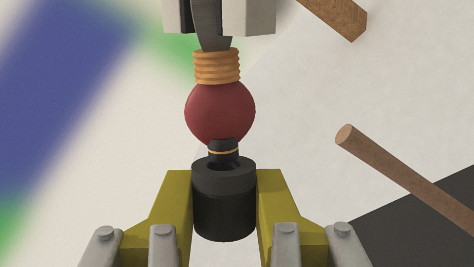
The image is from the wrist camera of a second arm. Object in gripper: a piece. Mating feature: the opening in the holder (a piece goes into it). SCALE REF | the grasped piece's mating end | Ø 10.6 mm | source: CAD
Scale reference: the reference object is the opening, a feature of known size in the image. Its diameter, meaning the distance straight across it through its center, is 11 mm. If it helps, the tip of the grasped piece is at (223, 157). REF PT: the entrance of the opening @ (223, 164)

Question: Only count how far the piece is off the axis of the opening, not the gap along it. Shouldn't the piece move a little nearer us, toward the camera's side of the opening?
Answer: Yes

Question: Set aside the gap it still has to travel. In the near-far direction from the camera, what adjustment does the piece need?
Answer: Move it nearer the camera.
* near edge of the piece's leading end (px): (224, 163)
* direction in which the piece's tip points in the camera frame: [0.06, 0.94, 0.34]
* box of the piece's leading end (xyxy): [209, 152, 238, 163]

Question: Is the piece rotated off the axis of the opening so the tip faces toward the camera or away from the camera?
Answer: away

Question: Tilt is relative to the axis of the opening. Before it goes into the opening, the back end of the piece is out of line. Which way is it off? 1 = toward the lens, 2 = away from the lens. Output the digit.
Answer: 1
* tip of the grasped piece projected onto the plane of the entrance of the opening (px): (223, 163)
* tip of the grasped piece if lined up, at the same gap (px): (223, 159)
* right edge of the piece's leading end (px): (238, 156)
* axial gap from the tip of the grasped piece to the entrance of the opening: 2.0 mm

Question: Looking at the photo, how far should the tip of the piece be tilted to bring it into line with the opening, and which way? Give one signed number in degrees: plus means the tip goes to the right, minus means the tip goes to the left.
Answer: -3°

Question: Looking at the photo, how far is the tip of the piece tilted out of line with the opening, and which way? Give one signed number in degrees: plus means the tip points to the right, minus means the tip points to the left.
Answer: 3°
